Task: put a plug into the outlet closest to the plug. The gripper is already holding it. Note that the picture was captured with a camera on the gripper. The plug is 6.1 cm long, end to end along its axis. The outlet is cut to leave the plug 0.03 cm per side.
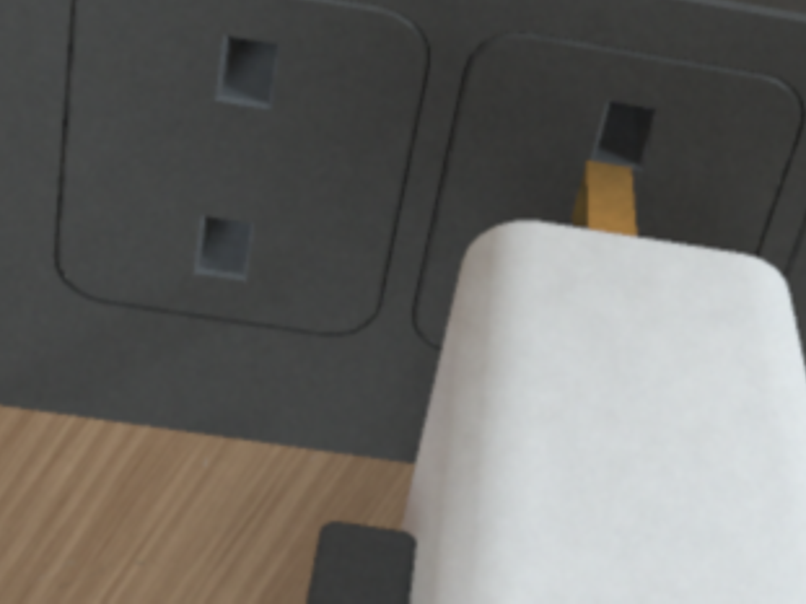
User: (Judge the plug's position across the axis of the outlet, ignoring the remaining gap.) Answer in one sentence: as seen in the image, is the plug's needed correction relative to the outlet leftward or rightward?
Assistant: Its needed correction is rightward.
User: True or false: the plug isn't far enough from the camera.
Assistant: True
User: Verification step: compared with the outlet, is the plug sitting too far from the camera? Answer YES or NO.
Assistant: NO
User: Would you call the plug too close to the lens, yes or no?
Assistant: Yes
